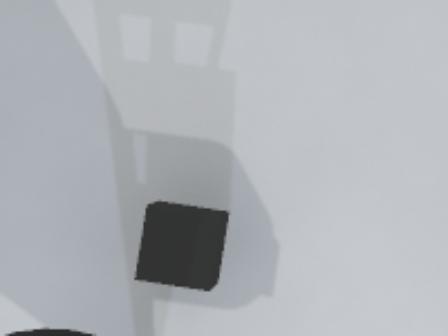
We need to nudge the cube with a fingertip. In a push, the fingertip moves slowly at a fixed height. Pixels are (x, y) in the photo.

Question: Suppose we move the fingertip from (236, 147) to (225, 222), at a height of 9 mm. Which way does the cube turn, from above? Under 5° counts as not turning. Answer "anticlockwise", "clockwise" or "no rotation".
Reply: clockwise
